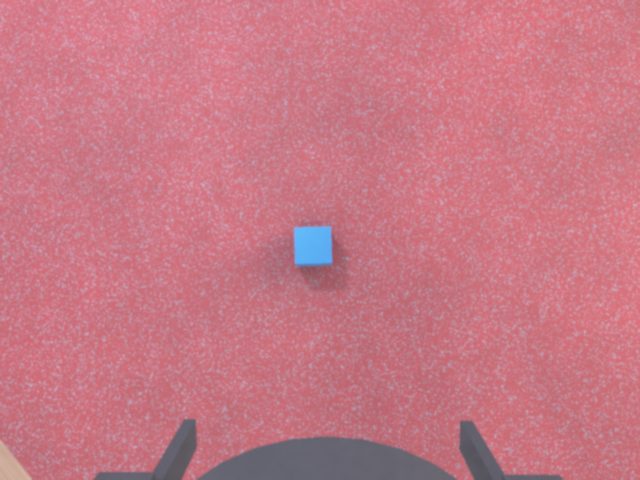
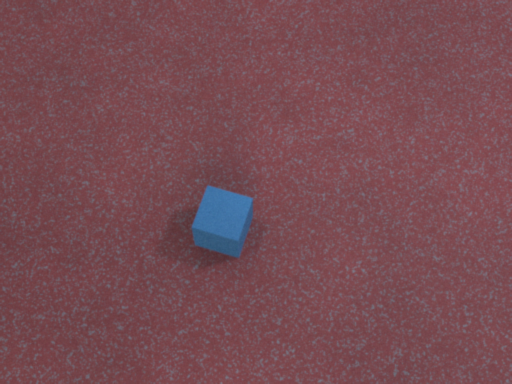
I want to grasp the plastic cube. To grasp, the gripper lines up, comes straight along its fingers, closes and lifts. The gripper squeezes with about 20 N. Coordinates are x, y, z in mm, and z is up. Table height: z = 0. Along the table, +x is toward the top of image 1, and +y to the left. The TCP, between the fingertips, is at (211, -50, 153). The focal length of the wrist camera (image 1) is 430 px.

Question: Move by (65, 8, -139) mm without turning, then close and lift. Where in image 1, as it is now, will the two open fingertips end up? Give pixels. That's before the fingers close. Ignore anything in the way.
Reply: (252, 258) and (377, 258)

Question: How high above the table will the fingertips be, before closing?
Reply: 14 mm

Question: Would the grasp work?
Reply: Yes

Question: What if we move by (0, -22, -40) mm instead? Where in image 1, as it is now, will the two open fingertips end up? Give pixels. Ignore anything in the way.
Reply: (280, 400) and (482, 401)

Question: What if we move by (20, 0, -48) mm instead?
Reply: (232, 346) and (422, 346)

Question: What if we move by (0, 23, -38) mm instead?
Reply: (169, 401) and (371, 401)

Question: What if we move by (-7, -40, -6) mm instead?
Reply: (324, 450) and (579, 451)
